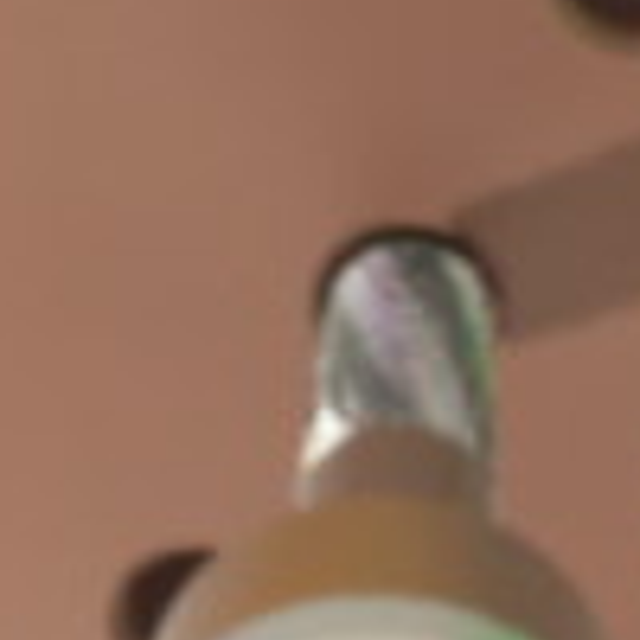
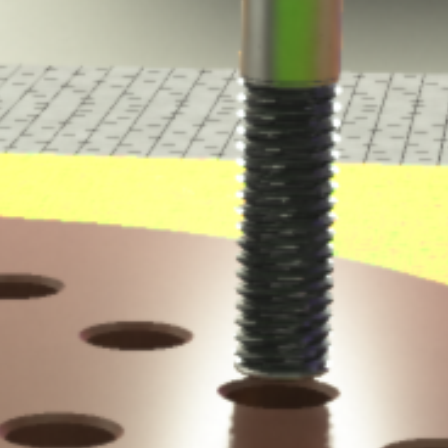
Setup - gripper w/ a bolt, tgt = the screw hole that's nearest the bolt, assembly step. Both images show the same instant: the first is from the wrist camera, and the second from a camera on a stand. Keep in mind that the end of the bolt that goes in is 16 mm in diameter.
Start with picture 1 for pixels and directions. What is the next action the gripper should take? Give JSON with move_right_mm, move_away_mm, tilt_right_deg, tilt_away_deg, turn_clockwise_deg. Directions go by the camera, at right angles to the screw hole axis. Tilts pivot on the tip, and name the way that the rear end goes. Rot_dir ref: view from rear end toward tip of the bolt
{"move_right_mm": 0.0, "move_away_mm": 0.5, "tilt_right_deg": 0, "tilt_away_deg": 0, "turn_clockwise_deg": 0}
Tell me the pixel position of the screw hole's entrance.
(410, 310)
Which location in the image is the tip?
(409, 318)
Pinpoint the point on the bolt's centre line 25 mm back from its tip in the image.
(403, 410)
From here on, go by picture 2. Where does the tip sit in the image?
(281, 369)
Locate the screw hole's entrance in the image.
(278, 392)
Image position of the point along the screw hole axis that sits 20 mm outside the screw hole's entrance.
(281, 270)
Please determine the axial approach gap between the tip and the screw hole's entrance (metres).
0.0038 m
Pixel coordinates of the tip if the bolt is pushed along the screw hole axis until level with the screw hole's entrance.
(281, 392)
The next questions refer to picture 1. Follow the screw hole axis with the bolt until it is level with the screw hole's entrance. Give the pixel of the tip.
(410, 305)
